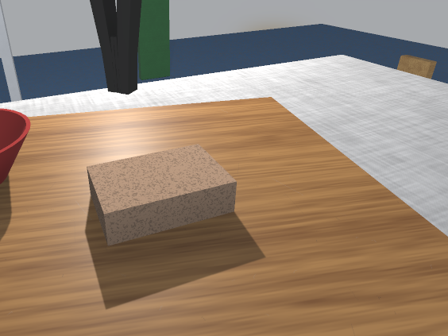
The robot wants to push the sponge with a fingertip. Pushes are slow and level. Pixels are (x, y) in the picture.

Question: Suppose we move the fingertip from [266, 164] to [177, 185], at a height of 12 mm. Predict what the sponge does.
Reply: It slides along with almost no turn.
